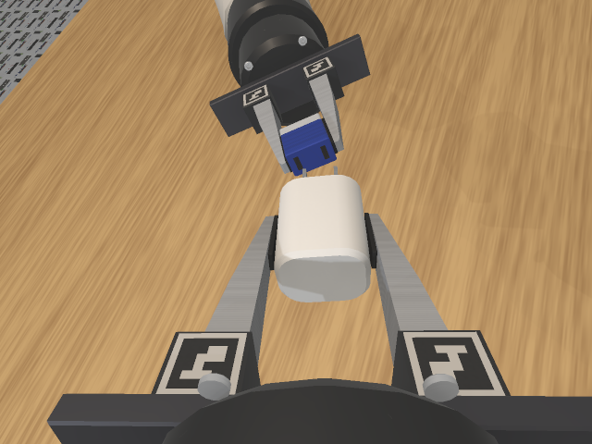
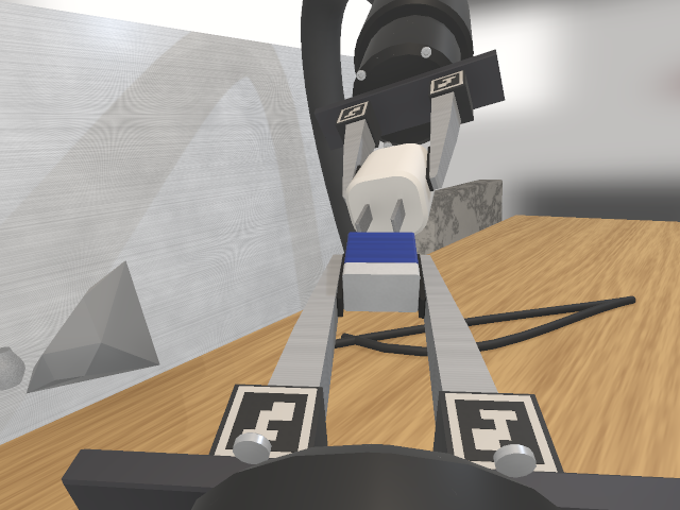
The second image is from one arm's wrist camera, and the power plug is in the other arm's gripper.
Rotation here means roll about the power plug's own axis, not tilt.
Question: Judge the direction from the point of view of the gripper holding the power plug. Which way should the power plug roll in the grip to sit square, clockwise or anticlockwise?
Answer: Clockwise
